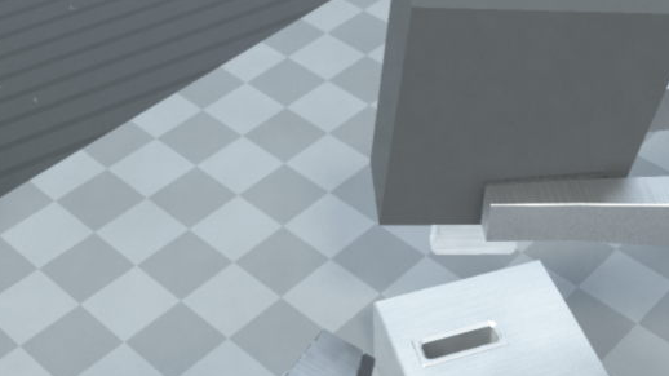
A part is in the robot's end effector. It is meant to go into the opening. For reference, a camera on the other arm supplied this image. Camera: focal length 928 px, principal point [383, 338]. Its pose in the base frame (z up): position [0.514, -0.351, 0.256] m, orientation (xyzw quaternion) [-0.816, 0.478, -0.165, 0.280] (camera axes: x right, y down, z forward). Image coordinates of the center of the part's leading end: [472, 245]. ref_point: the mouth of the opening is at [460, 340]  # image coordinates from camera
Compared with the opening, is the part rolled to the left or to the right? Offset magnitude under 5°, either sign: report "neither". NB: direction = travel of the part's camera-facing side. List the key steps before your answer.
Across its lower end, its midline runs from [432, 246] to [512, 245]
Matched to the opening, that would run from [434, 253] to [509, 238]
So it's rolled about 12° to the left
Final answer: Left

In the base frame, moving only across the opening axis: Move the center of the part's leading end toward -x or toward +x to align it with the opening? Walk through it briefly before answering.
Move to the right ≈ -0.5 mm, along [0.36, -0.93, 0.00]
Move further from the camera ≈ -2.2 mm, along [0.93, 0.36, 0.00]
x: -0.5 × 0.36 + -2.2 × 0.93 = -2.2 mm
Final answer: -x

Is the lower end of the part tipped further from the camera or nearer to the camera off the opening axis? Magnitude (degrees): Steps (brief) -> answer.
Lower end at [472, 245]
50 mm back along its center line: [512, 102]
If it were straight, that would be at [489, 94]
The difference has a component of 4.3 px nearer to the camera
At about 2.74 px/mm, that's 4.3 / 2.74 = 1.6 mm
Its tail end leans asin(1.6 / 50) = 2° that way, so its lower end points further from the camera
Final answer: Further, 2°

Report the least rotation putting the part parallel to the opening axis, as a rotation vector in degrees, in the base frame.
[-7, -1, 0]

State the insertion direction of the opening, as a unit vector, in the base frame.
[0.00, 0.00, -1.00]

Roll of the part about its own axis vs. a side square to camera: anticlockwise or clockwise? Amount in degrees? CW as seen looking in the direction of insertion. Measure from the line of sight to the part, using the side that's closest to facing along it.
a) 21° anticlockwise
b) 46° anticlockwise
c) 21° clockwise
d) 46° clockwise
a

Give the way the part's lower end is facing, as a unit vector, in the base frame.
[-0.01, 0.11, -0.99]

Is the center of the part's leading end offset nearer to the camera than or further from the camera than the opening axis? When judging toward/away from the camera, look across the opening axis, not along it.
Further

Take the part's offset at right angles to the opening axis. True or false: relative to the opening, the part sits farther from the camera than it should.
True

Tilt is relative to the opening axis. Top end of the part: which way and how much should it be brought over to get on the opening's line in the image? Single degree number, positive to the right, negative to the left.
-6°

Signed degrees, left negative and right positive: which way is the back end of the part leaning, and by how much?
+6°
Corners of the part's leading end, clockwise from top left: [430, 238], [510, 237], [514, 253], [433, 254]
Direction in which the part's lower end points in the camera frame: [-0.11, 0.57, 0.81]
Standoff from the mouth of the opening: 39.2 mm
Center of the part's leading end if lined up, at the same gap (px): [470, 251]
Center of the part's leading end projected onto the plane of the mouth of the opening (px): [462, 334]
